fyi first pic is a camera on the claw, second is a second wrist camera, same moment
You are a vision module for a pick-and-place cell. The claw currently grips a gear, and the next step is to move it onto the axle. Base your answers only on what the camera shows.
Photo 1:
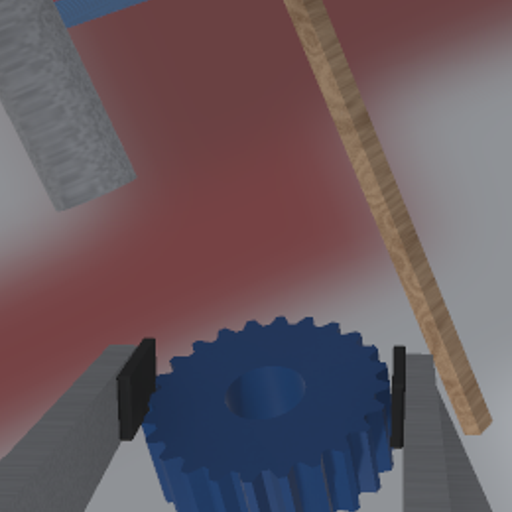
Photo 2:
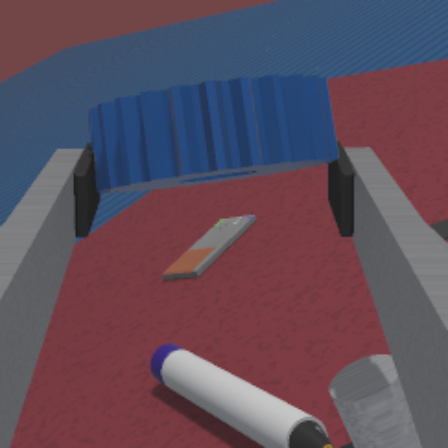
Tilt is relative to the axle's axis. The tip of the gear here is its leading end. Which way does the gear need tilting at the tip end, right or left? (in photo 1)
Left
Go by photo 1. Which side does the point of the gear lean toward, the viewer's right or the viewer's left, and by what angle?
The viewer's right, 8°
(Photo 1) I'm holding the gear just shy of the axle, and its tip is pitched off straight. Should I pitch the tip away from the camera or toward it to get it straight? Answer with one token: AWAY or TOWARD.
AWAY
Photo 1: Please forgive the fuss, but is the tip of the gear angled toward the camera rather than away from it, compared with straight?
Yes
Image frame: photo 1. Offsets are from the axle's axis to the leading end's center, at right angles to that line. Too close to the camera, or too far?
Too far.
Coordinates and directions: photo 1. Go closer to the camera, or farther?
Closer.
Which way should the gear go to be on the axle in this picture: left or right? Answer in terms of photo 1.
left
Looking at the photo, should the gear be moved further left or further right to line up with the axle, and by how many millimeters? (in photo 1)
Further left, 9.1 mm
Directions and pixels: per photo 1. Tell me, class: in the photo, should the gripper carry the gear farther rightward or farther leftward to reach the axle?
It should carry it farther leftward.
